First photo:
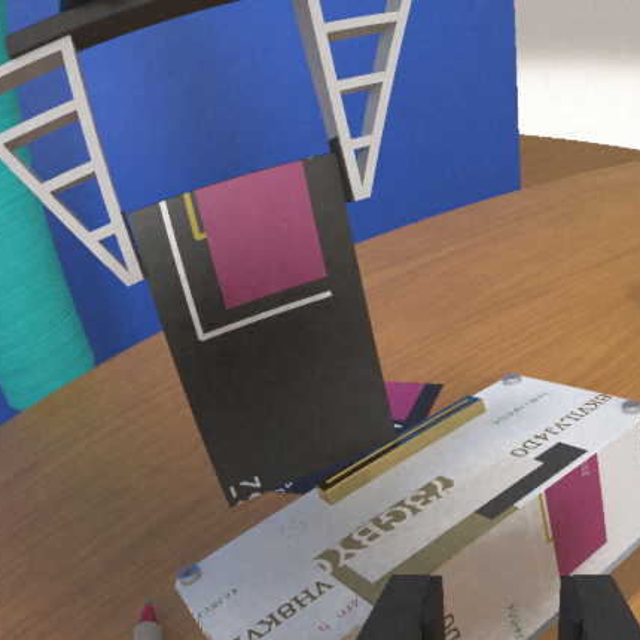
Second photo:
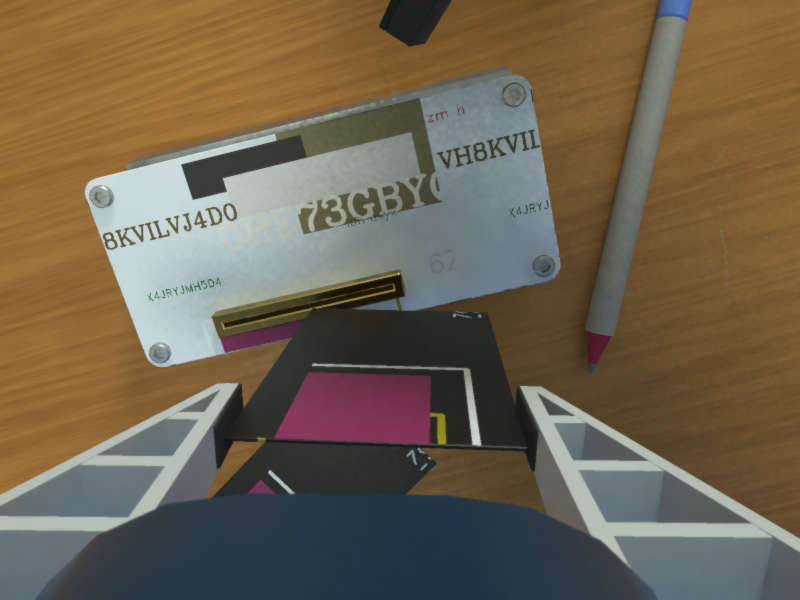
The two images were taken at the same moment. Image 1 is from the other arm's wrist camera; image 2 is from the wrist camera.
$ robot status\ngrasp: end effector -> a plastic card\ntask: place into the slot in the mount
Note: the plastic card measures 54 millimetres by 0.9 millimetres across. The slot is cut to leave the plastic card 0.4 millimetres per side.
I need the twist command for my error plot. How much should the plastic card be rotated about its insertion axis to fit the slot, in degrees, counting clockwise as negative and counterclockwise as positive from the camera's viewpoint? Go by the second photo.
14°

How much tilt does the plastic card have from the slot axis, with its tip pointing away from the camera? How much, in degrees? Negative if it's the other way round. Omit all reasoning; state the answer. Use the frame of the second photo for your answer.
1
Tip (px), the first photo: [314, 471]
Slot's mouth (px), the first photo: [402, 437]
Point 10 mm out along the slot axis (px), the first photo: [394, 408]
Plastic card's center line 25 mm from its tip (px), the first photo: [290, 394]
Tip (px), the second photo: [399, 311]
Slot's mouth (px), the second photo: [307, 306]
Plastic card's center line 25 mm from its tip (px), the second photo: [394, 336]
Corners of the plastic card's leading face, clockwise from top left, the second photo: [317, 308], [483, 312], [482, 315], [317, 310]
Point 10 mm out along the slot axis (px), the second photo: [302, 317]
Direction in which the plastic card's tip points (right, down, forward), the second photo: [0.05, -0.26, 0.97]
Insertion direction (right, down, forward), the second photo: [0.00, -0.29, 0.96]
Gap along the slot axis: 1.5 mm
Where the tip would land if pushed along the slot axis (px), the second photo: [399, 310]
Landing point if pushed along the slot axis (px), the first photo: [316, 475]

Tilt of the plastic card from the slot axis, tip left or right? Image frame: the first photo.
Left

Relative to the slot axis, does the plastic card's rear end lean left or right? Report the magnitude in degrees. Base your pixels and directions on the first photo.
3 degrees right
